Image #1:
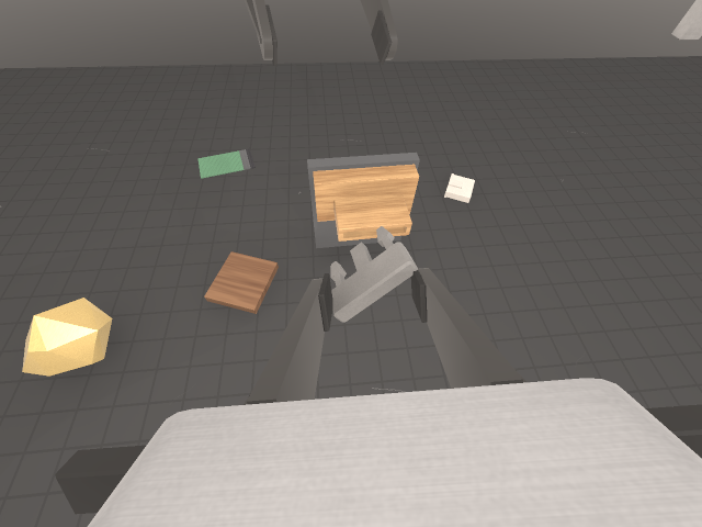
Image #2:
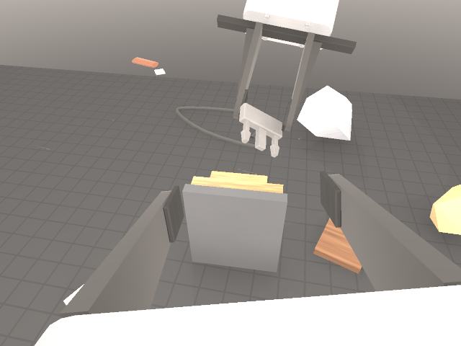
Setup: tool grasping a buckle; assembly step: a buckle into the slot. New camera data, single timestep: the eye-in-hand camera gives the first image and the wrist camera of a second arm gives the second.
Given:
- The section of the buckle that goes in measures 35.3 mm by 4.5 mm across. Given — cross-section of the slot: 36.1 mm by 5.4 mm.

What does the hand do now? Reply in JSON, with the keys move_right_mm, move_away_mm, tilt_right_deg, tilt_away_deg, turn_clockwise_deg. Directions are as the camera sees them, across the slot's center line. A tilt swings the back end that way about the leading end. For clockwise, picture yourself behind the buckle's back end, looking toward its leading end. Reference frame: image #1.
{"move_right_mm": 10.3, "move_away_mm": 16.3, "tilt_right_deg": -7, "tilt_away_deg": 18, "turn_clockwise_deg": 36}
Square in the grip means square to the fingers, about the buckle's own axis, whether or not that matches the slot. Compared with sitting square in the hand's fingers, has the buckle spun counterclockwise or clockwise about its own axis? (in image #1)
counterclockwise
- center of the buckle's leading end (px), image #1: [358, 248]
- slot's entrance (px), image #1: [375, 232]
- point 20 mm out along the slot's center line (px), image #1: [381, 261]
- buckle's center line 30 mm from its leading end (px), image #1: [373, 288]
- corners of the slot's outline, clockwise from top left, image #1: [343, 232], [407, 226], [405, 232], [343, 238]
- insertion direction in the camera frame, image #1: [-0.14, -0.82, 0.56]
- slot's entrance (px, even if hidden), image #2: [239, 178]
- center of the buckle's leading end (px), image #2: [260, 148]
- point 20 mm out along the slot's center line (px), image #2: [242, 162]
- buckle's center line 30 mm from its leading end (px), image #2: [261, 118]
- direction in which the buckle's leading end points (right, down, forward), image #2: [-0.09, 0.85, -0.51]
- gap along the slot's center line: 20.5 mm
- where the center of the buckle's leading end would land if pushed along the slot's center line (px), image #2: [258, 165]
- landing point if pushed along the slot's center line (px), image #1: [352, 217]
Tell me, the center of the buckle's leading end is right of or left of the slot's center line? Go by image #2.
right
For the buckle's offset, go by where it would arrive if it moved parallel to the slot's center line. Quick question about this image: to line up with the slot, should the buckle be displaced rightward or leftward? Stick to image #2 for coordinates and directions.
It should be displaced leftward.
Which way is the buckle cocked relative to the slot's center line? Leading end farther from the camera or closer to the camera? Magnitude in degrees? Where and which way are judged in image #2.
farther, 18.6 deg
